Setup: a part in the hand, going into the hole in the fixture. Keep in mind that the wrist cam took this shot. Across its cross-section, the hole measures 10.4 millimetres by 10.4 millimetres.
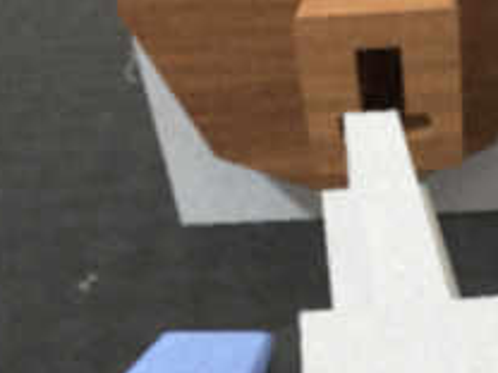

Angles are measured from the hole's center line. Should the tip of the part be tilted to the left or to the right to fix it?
The tip should be tilted to the right.

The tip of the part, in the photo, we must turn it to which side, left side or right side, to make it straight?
right

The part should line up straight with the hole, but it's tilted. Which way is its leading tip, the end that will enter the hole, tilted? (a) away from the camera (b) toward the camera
a

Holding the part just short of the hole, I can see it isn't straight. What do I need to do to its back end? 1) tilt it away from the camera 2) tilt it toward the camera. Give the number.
1

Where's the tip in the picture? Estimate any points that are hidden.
(373, 164)

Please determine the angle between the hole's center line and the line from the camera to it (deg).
21 degrees

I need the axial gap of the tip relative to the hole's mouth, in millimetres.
18 mm

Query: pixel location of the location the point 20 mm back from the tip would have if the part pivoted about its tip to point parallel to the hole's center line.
(358, 277)

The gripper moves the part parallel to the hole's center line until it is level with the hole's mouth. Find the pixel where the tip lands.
(382, 94)
